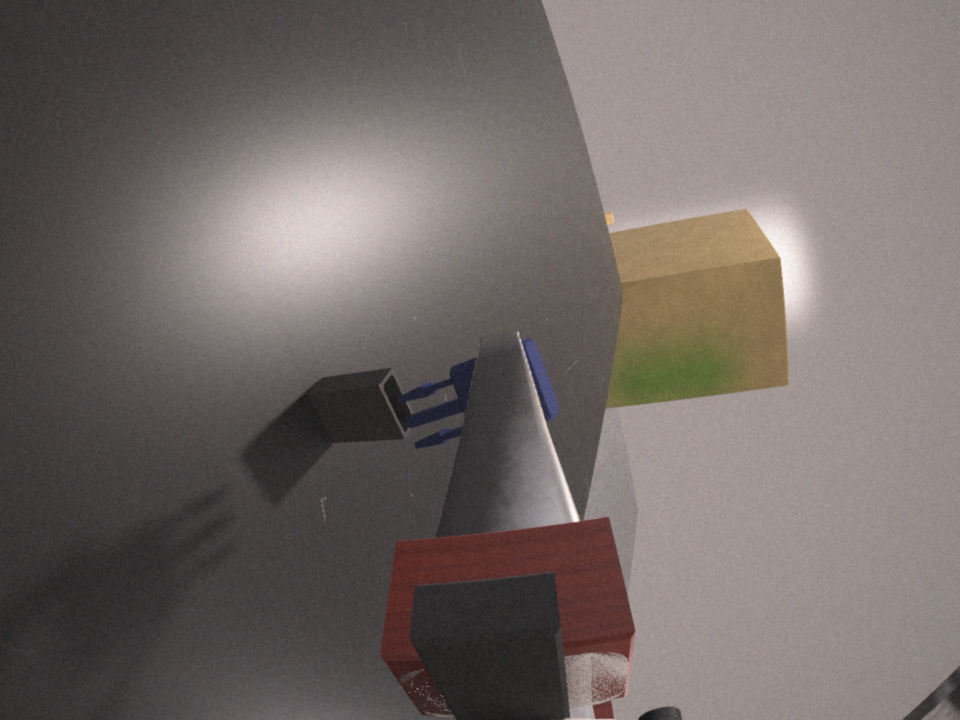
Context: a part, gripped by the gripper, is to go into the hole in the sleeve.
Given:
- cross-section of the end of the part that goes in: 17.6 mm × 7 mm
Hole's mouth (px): [398, 403]
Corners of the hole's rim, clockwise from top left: [392, 372], [413, 419], [404, 433], [382, 386]
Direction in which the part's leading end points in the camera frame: [-0.84, 0.32, 0.44]
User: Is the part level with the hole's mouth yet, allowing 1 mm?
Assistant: No
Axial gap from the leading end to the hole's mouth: 0.0092 m
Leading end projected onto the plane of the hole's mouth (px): [386, 422]
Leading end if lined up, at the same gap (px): [423, 401]
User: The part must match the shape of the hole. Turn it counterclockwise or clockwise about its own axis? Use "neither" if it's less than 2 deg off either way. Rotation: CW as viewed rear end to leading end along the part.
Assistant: Counterclockwise
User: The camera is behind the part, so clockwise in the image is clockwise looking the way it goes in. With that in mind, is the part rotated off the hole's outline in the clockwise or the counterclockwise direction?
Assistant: It's rotated off in the clockwise direction.
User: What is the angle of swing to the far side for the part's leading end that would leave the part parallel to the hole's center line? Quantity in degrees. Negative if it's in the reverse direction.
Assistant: -4
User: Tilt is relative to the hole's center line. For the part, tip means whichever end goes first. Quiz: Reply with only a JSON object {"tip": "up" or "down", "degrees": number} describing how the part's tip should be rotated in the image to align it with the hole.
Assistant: {"tip": "up", "degrees": 11}
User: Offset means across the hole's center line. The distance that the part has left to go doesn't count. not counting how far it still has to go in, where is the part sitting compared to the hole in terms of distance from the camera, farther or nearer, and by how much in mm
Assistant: nearer, 7.6 mm
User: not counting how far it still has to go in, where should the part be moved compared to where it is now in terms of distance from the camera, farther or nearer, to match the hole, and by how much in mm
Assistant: farther, 7.6 mm
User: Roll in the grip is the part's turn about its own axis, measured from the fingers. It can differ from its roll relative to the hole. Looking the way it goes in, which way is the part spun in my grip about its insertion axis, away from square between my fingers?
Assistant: Clockwise
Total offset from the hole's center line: 0.0094 m
